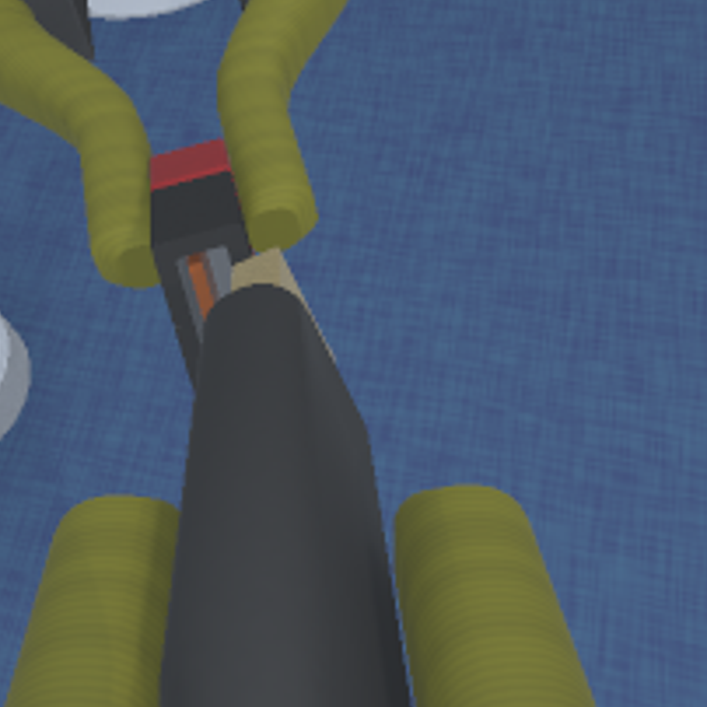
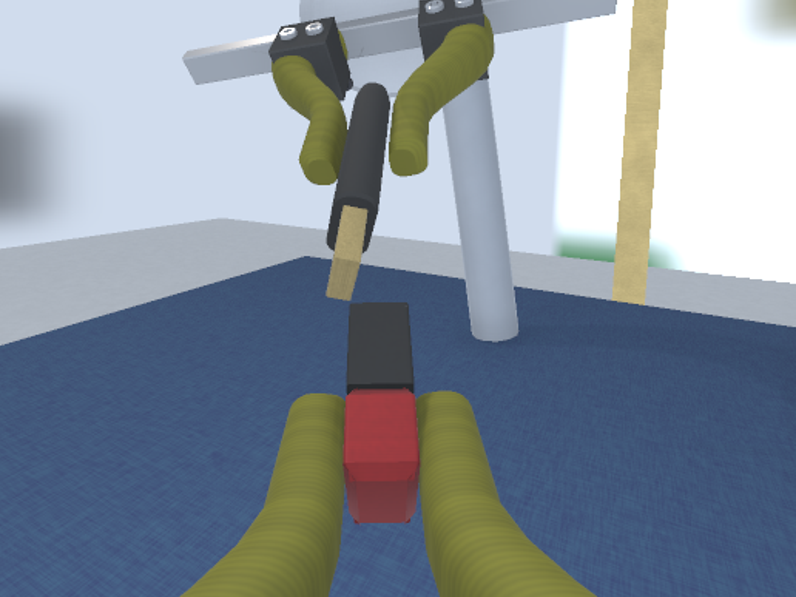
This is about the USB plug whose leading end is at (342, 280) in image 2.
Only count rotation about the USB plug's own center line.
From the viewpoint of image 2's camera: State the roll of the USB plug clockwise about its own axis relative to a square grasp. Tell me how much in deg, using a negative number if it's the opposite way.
23
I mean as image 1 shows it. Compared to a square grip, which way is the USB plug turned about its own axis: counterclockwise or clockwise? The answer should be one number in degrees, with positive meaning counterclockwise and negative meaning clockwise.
23
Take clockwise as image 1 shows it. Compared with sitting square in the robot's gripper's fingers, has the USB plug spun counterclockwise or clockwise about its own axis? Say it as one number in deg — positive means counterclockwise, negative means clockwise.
23
